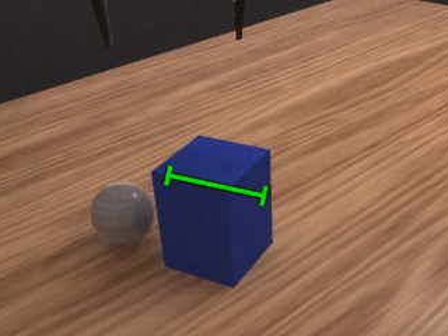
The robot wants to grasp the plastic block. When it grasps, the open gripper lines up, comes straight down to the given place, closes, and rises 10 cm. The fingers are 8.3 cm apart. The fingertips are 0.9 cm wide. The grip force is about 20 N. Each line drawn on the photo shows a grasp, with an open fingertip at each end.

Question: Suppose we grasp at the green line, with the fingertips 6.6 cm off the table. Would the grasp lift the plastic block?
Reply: Yes.
